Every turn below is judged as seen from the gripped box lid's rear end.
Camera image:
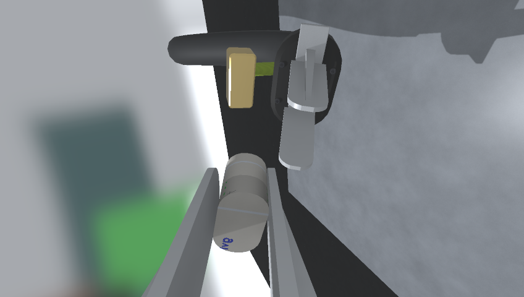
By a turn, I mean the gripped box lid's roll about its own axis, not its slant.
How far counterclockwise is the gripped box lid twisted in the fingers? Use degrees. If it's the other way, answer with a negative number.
-11
